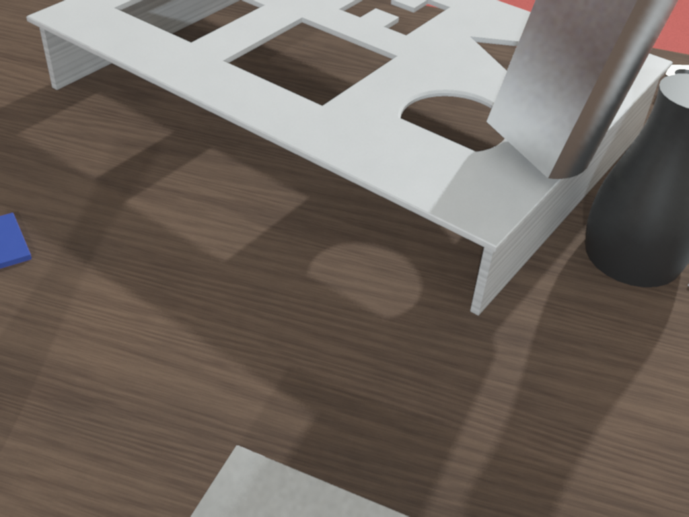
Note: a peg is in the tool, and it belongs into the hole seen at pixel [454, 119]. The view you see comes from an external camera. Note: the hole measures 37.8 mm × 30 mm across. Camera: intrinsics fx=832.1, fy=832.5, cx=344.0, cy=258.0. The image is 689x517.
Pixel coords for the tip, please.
(538,140)
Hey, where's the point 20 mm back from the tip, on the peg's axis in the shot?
(561,91)
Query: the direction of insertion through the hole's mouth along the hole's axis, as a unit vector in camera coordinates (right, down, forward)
[-0.05, 0.74, 0.68]
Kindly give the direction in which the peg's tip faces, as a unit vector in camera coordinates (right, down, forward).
[-0.19, 0.66, 0.73]
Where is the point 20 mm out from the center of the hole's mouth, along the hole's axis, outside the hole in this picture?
(462,68)
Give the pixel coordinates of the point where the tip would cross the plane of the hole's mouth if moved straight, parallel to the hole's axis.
(535,154)
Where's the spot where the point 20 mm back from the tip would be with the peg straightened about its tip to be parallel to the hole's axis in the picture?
(551,87)
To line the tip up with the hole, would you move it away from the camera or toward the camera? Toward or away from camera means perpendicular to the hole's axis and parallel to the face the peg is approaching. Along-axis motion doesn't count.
Away
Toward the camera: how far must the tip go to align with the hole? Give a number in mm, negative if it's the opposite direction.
-12
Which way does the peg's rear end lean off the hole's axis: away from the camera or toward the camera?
Toward
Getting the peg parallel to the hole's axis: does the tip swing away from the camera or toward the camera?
Toward
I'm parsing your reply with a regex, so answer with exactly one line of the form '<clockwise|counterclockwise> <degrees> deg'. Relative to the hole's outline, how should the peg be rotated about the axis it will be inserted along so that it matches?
counterclockwise 17 deg
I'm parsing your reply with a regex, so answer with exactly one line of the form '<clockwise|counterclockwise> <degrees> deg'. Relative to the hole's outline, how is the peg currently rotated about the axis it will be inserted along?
clockwise 17 deg
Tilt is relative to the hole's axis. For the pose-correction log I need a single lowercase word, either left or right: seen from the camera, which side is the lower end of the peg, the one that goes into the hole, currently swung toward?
left
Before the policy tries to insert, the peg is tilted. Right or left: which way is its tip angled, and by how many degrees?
Left, 9 degrees
